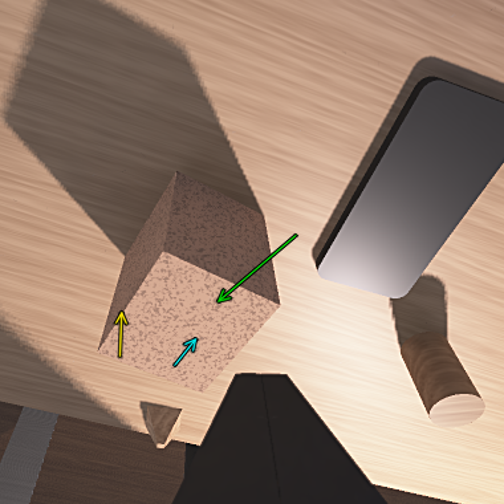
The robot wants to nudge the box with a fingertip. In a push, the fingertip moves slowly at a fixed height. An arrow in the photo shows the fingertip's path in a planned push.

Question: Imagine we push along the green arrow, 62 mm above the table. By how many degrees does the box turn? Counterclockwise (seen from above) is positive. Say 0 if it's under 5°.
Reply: -14
